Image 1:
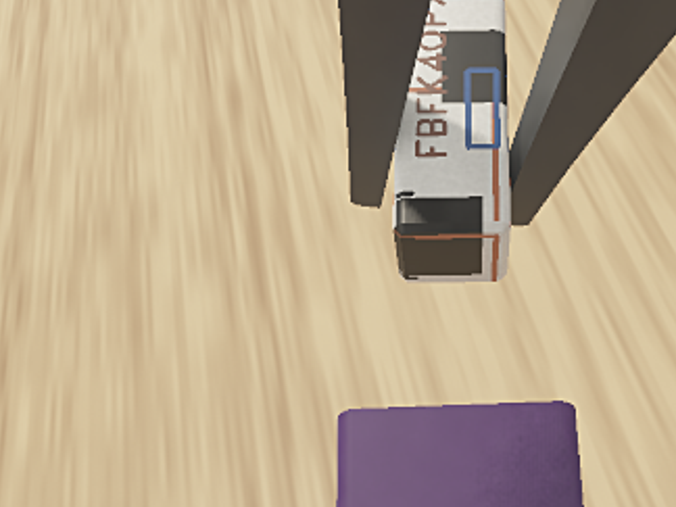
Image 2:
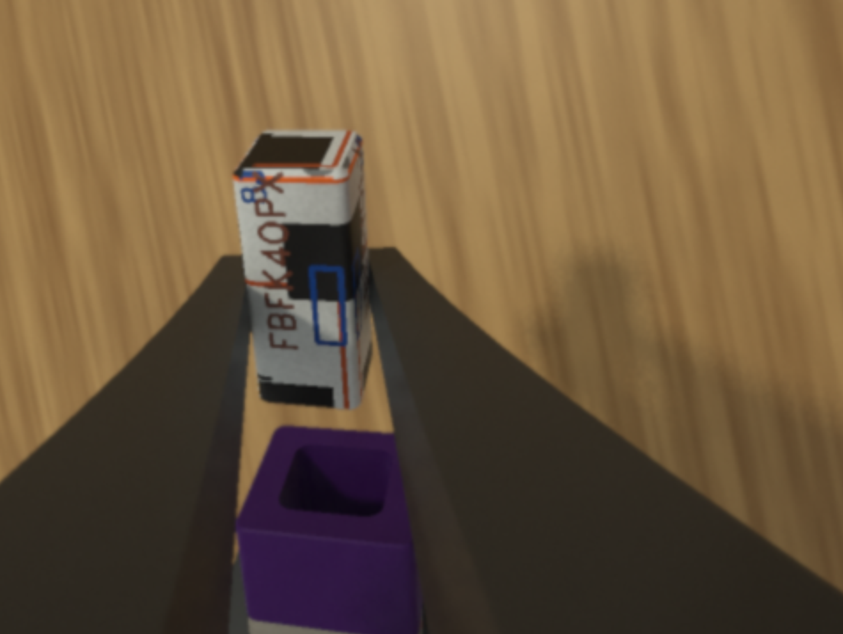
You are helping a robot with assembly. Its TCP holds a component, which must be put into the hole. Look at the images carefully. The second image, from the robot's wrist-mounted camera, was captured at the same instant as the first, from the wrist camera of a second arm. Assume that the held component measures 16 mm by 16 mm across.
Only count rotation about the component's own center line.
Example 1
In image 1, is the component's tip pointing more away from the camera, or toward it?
Toward
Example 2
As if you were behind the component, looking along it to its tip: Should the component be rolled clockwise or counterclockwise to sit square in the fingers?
Counterclockwise
